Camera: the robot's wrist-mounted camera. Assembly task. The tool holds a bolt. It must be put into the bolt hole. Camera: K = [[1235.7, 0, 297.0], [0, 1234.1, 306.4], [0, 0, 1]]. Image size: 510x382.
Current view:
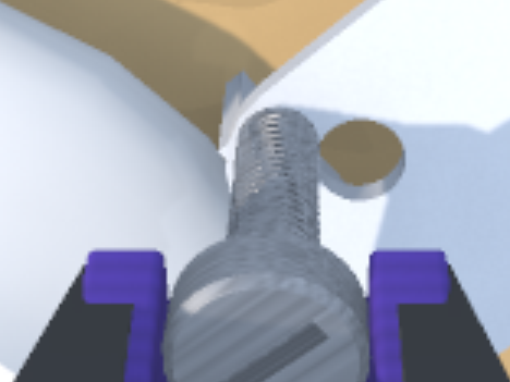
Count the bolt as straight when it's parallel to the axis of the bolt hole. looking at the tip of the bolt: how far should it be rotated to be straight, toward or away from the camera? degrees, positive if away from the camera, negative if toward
+2°
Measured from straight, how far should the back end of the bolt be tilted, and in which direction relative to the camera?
2°, toward the camera
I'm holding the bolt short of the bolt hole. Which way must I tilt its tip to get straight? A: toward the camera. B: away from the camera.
B
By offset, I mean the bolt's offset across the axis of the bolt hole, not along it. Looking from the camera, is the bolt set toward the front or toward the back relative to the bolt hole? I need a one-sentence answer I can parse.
It is set toward the front.
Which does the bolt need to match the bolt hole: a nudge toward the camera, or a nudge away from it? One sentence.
It needs a nudge away from the camera.
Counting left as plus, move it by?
-9.7 mm
